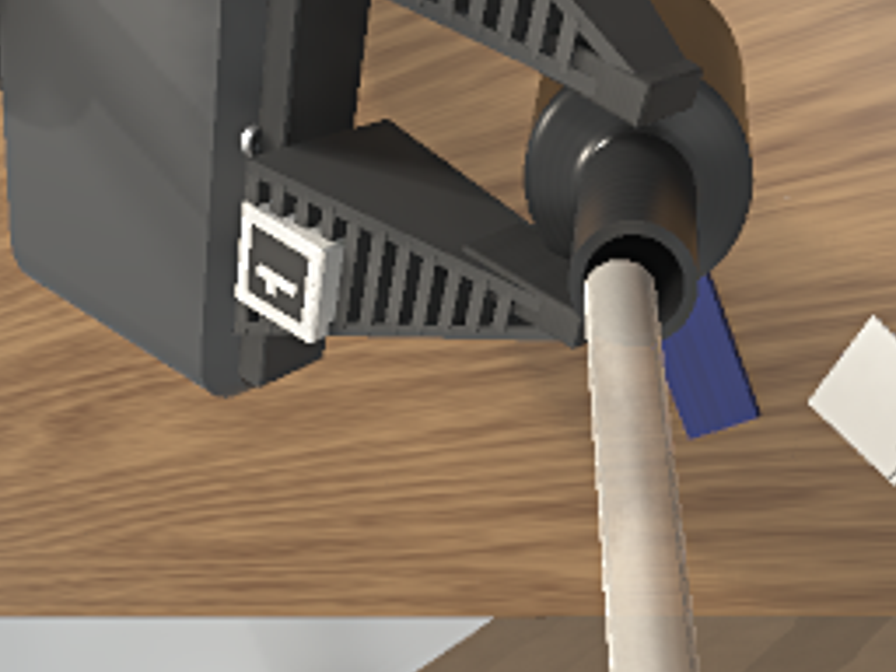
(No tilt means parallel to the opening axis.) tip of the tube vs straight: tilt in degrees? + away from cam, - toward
-10°
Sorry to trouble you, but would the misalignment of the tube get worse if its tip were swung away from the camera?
No
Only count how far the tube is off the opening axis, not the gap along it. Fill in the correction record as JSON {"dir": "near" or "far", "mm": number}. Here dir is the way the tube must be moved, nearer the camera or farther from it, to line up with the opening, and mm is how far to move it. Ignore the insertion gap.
{"dir": "far", "mm": 1}
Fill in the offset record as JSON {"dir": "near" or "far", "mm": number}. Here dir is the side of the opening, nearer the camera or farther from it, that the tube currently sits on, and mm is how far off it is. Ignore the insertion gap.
{"dir": "near", "mm": 1}
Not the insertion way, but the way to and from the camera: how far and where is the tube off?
1 mm too close to the camera
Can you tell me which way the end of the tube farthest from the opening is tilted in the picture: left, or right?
Right
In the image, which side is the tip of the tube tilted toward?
Left
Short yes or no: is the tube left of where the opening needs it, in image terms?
Yes
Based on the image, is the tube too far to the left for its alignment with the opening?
Yes
